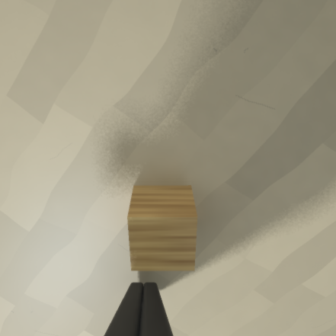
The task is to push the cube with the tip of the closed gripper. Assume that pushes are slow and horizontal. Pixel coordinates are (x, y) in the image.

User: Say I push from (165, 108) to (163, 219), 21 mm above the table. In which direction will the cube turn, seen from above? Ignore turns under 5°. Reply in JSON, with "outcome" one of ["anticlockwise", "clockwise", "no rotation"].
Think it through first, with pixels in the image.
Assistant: In the image, it goes mostly down.
The center of mass is at (162, 226). Projected to the push's height, it's at (162, 237).
The push's line passes through the center of mass.
Pushing down, through the center of mass, slides it with almost no turn.
Answer: {"outcome": "no rotation"}
